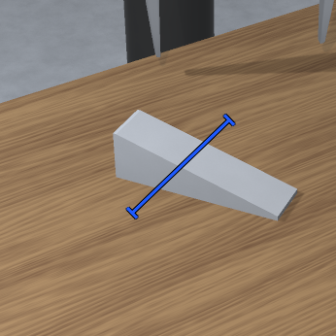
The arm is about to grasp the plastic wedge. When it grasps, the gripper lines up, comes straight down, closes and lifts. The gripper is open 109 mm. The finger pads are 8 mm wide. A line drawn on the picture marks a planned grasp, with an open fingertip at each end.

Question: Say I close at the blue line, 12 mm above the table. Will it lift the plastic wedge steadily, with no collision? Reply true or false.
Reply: true
